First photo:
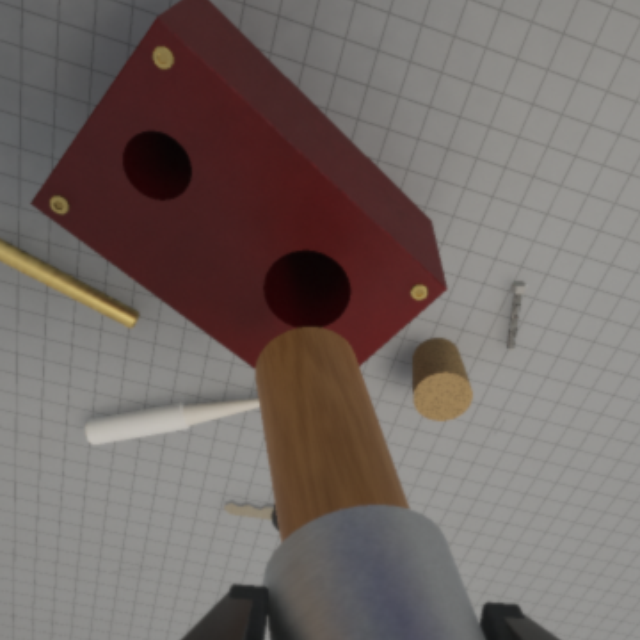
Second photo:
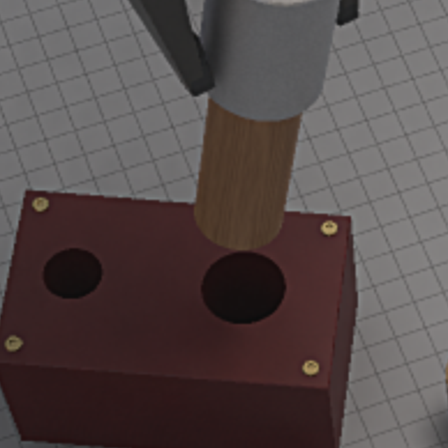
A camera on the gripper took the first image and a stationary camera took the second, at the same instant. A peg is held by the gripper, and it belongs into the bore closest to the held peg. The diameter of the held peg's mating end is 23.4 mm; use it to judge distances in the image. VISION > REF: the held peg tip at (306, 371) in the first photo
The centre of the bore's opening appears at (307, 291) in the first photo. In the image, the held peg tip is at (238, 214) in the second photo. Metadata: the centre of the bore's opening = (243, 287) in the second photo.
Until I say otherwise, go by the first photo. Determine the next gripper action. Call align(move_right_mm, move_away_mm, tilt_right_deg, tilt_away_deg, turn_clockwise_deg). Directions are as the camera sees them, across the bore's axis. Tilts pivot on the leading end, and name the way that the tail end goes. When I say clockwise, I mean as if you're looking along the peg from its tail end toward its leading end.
align(-1.8, -0.6, -11, 0, 0)
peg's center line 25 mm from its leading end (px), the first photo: (324, 441)
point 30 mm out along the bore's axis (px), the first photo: (300, 350)
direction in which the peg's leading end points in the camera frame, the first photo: [-0.20, -0.63, 0.75]
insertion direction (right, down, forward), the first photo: [0.00, -0.62, 0.79]
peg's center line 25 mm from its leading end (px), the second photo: (247, 155)
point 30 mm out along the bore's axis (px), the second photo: (234, 231)
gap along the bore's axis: 38 mm
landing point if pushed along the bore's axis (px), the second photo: (250, 286)
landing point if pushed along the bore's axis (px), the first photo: (313, 294)
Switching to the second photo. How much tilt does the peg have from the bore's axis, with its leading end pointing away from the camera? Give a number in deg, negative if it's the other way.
-3.6
